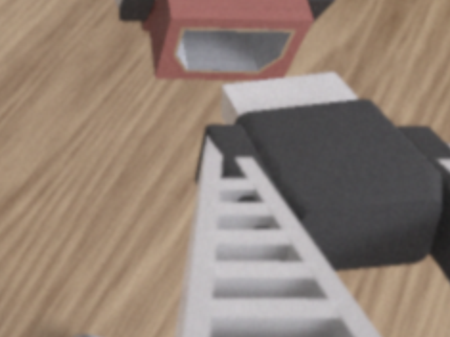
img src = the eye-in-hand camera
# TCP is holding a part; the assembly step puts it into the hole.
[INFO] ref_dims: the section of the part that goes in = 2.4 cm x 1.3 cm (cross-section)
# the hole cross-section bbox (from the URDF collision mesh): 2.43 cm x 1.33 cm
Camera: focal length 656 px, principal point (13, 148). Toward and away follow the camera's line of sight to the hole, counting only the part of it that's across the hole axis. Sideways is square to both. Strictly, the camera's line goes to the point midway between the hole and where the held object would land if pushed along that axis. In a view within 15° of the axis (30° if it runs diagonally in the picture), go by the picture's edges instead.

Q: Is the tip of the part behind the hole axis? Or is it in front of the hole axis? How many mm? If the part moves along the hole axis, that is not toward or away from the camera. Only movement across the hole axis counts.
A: 4.4 mm behind
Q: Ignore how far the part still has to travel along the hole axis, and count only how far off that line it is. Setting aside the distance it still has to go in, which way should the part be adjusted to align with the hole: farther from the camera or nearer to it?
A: Nearer
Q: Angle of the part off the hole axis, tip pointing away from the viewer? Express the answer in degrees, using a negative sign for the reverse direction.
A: 20
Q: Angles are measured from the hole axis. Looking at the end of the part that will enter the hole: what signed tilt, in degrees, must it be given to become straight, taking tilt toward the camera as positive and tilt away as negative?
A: 20°
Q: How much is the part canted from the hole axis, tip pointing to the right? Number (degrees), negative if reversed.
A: -10
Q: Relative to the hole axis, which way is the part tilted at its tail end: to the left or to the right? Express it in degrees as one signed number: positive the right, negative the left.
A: 10
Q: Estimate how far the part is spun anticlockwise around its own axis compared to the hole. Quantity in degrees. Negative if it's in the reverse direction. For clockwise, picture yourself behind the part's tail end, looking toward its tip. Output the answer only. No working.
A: 8
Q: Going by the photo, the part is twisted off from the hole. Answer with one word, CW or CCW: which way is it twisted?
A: CCW
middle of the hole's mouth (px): (229, 51)
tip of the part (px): (275, 104)
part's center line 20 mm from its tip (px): (308, 153)
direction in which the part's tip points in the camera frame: [0.00, -0.54, 0.84]
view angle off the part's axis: 36 degrees
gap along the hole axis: 14.8 mm
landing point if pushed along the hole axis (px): (262, 55)
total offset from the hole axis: 8.1 mm
